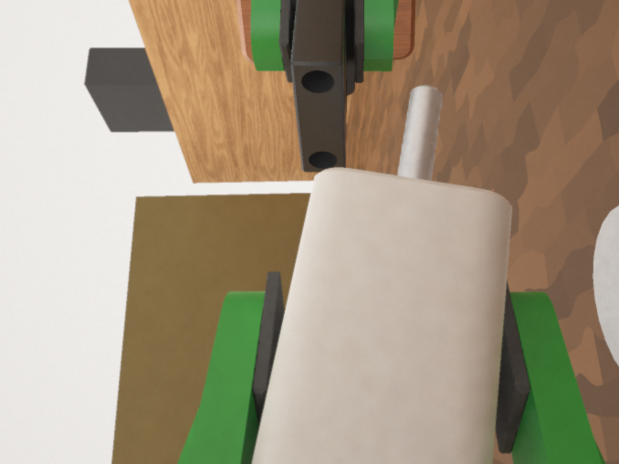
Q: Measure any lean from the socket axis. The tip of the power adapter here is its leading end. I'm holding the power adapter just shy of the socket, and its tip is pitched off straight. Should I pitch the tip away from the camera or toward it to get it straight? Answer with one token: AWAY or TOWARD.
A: AWAY
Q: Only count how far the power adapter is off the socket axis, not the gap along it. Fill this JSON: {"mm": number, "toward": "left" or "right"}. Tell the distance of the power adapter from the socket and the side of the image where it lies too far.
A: {"mm": 16, "toward": "right"}
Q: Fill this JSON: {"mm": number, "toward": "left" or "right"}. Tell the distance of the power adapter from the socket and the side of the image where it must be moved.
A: {"mm": 16, "toward": "left"}
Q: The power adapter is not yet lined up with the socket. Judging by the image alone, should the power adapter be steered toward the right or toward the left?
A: Toward the left
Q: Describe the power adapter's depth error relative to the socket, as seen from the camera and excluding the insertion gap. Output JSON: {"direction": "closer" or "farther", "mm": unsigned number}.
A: {"direction": "closer", "mm": 4}
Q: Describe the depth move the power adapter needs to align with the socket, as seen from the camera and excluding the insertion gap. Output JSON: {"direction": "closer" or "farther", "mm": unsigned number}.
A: {"direction": "farther", "mm": 4}
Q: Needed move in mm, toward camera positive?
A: -4 mm
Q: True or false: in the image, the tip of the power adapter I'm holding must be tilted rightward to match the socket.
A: False
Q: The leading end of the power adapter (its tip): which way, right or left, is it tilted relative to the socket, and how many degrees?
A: Right, 10.2°
